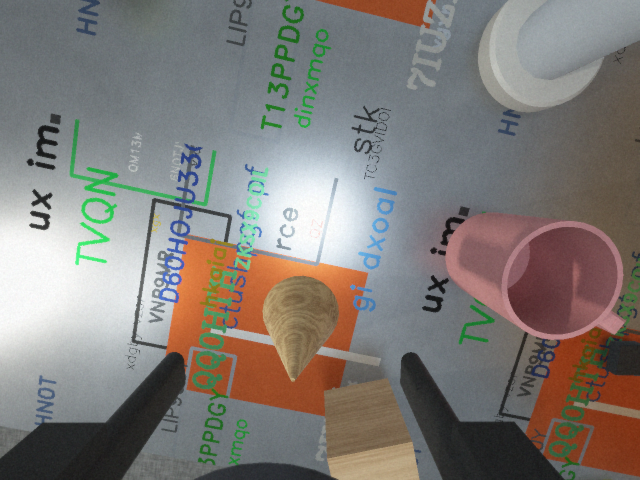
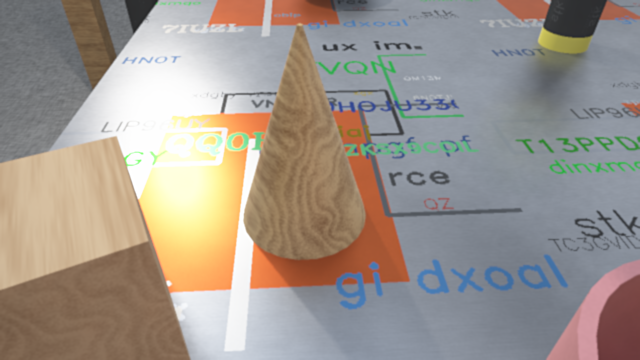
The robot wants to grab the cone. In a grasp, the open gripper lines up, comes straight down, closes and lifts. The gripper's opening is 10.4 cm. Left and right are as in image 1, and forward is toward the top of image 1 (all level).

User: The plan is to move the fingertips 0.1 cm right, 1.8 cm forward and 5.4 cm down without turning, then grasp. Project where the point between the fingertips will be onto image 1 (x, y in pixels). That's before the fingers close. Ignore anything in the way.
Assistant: (299, 298)

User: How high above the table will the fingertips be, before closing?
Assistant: 7.9 cm

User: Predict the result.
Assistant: The fingers miss it, and close on air.
